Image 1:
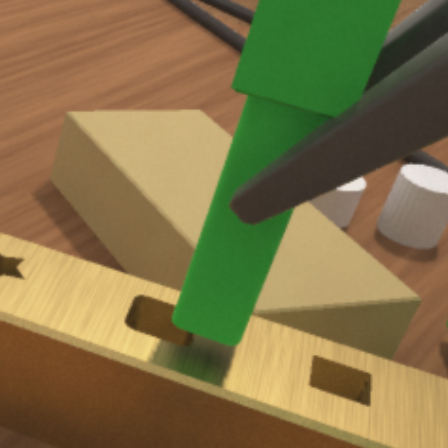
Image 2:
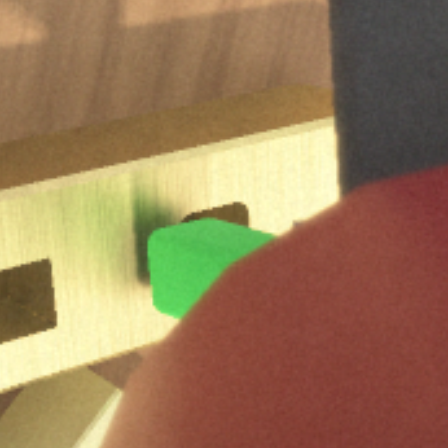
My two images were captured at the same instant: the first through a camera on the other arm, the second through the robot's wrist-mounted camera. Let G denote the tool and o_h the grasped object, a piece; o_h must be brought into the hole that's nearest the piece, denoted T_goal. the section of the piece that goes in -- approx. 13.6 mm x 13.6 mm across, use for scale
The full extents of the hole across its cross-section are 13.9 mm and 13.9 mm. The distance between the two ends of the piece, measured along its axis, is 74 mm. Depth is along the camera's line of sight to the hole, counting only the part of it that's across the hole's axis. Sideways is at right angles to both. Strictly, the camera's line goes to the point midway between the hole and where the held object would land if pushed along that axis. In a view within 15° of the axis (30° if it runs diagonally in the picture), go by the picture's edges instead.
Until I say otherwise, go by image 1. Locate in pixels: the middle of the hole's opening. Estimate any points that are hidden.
(162, 319)
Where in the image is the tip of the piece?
(210, 317)
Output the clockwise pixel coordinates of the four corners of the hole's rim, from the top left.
(136, 292), (201, 314), (190, 349), (121, 326)
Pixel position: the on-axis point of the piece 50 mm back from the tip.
(294, 91)
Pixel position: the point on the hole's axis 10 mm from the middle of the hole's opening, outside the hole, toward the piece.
(176, 279)
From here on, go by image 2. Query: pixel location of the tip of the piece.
(186, 265)
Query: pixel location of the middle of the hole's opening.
(215, 248)
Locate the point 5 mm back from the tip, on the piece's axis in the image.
(204, 271)
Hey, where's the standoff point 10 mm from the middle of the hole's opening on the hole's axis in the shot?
(251, 263)
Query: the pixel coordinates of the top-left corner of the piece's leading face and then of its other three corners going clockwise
(145, 231), (219, 215), (225, 297), (153, 316)
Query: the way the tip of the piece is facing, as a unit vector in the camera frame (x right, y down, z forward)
[-0.58, -0.20, 0.79]
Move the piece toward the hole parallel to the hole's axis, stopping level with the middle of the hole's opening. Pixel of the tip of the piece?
(171, 258)
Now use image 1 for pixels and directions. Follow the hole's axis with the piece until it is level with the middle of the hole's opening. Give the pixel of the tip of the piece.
(204, 334)
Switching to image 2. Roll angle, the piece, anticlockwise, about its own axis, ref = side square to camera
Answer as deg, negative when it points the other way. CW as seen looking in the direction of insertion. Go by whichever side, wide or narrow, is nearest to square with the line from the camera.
26
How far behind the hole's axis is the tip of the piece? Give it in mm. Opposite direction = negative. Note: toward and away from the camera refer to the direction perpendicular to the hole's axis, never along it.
-7.3
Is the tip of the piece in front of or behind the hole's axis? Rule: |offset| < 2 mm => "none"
in front
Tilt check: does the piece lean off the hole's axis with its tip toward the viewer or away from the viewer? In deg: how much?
away, 3°
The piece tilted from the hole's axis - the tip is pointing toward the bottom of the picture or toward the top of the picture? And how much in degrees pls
down, 4°
